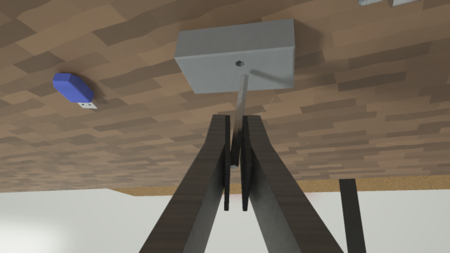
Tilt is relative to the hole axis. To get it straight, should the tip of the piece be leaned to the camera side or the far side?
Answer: Lean it 6.1° to the camera side.
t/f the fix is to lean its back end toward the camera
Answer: false
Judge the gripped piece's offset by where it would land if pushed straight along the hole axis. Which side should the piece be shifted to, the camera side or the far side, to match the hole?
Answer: The camera side, 4 mm.
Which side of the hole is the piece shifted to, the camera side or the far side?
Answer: The far side, 4 mm.
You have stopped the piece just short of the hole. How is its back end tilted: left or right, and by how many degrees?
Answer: Left, 3.4°
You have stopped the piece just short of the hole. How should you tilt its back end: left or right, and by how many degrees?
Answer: Right, 3.4°
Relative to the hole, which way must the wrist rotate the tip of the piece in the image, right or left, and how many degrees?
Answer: Left, 3.4 degrees
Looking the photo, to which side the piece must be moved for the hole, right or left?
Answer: Left
